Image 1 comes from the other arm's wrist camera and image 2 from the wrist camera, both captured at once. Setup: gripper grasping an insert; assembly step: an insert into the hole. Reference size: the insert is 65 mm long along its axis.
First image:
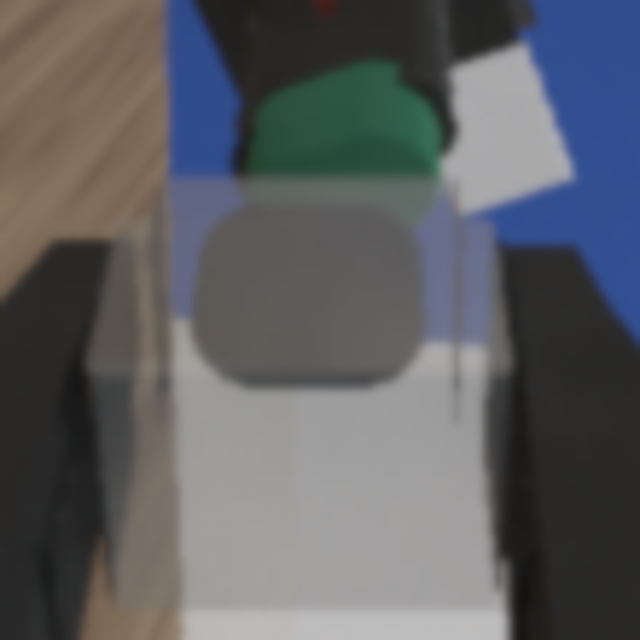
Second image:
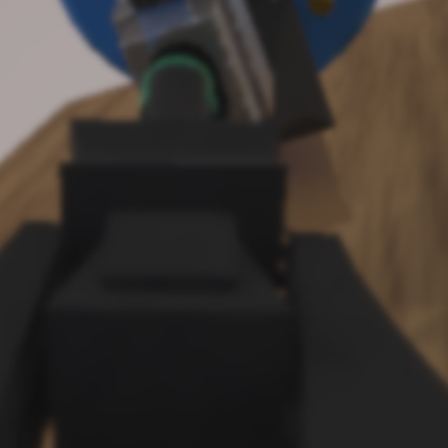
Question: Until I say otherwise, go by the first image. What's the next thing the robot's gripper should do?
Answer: Swing the insert's back end 3° away from the camera, pivoting on its tip. Turn it 21° counterclockwise, as seen from its back end. Move the insert 2.0 mm left. Then guide it straight in.
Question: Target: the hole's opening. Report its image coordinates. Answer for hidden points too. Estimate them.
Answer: [310, 266]
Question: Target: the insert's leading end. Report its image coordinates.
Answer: [342, 200]
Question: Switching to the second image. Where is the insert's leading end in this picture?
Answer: [177, 107]
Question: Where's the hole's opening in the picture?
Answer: [189, 90]
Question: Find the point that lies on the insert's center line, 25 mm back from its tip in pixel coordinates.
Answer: [174, 197]
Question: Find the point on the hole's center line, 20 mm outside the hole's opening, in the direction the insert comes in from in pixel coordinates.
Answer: [179, 156]
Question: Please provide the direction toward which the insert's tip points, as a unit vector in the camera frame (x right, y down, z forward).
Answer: [-0.01, -0.47, 0.88]
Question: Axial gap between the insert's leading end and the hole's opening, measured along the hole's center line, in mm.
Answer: 9.5 mm
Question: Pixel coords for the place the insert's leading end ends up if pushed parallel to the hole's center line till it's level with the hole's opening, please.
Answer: [182, 78]
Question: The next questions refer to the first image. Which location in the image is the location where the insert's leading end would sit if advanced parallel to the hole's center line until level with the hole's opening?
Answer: [341, 270]
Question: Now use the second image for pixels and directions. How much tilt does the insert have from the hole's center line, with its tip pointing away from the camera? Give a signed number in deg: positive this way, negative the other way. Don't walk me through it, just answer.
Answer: 2
